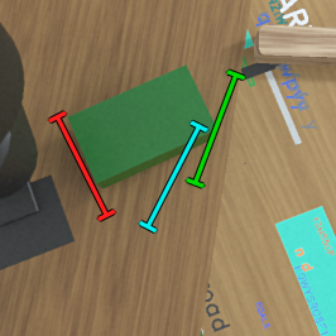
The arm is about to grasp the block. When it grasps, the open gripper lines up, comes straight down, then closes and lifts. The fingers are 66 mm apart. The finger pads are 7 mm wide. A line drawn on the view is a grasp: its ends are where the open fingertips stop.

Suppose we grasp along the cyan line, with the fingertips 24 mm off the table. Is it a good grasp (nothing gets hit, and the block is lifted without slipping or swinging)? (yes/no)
no
